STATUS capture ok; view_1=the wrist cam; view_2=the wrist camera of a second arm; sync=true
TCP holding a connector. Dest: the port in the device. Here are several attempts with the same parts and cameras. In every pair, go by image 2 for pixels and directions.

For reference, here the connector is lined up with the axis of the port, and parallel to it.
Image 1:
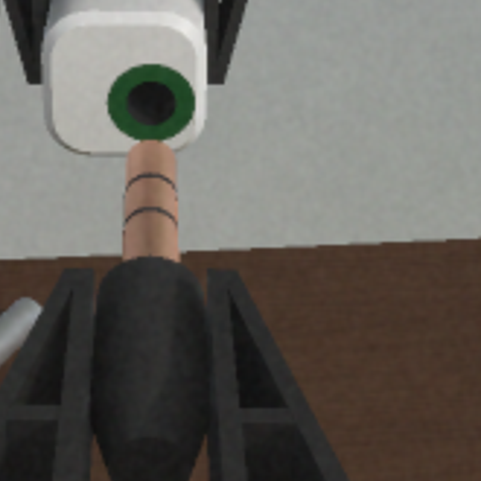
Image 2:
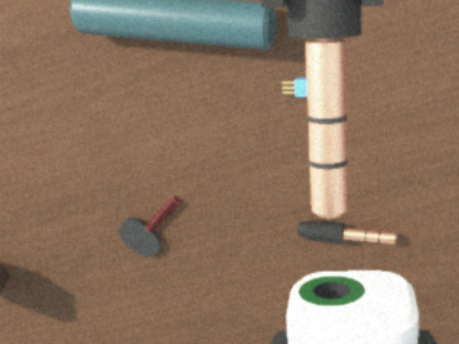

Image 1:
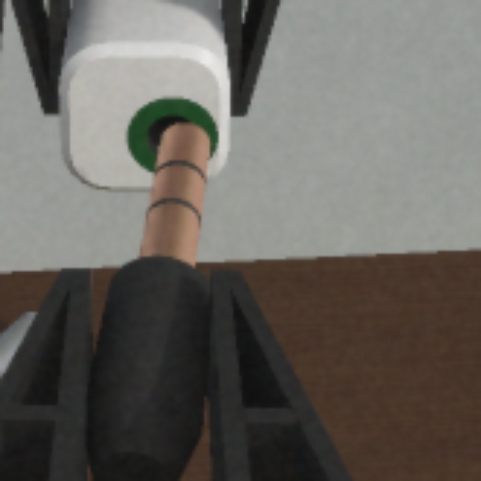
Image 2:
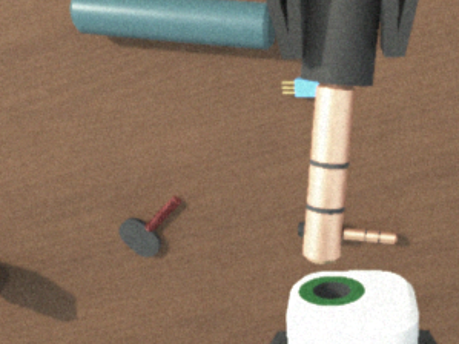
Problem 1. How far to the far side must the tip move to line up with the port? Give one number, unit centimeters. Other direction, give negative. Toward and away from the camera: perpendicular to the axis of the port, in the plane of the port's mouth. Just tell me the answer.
0.42

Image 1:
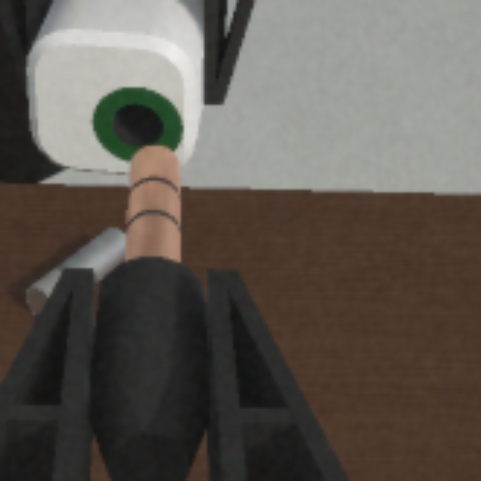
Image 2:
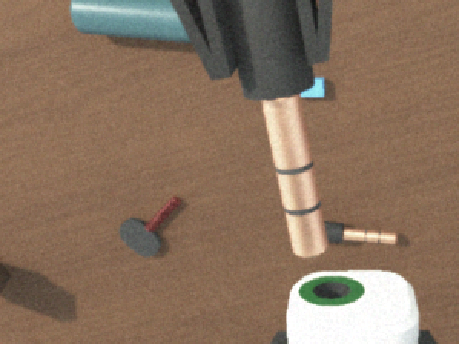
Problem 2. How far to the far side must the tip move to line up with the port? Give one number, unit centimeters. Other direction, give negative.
-0.06
